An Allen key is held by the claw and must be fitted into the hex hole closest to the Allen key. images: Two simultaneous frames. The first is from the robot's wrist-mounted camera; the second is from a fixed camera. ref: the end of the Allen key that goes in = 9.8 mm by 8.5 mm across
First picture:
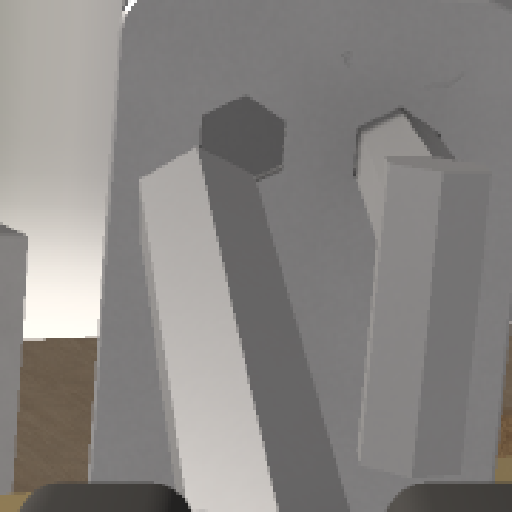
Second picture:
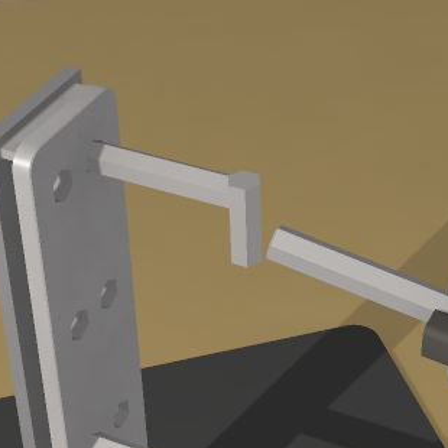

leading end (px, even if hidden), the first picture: [196, 204]
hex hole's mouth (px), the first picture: [242, 142]
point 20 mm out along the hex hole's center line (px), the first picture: [238, 165]
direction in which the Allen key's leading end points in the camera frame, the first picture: [-0.08, -0.43, 0.90]
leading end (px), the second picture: [272, 240]
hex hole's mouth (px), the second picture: [63, 185]
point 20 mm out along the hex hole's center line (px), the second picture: [125, 202]
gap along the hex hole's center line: 0.0658 m
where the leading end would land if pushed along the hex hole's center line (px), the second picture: [57, 182]
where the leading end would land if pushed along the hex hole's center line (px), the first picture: [221, 118]
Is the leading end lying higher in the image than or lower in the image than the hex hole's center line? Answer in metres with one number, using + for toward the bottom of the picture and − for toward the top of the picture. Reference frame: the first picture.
-0.0027
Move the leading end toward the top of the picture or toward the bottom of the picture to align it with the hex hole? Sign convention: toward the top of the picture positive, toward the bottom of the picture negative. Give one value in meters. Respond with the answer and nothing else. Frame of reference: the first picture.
-0.0027
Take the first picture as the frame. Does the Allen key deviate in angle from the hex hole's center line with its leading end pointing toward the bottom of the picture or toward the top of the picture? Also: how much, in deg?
up, 16°
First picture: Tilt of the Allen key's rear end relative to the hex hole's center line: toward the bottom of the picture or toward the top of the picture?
down
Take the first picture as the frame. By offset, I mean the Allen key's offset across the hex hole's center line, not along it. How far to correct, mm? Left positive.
-2.2 mm
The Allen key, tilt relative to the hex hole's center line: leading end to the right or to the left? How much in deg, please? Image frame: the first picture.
left, 7°
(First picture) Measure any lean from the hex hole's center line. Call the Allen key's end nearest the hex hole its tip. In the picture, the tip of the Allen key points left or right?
left
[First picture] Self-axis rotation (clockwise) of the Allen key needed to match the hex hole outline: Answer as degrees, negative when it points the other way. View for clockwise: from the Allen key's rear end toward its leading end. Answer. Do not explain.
5
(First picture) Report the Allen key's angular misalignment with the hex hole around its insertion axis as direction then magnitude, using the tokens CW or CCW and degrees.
CCW 5
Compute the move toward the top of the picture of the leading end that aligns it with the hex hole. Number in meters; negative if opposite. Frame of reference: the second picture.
-0.0005
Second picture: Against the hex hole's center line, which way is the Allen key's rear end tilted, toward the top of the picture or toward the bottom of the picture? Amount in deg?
down, 7°
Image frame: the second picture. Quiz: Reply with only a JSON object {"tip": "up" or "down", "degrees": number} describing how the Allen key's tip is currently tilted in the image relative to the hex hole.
{"tip": "up", "degrees": 7}
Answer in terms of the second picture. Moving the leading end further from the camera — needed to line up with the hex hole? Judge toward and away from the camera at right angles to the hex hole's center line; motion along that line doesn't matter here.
yes
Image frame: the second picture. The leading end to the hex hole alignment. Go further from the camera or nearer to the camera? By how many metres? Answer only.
further, 0.0035 m
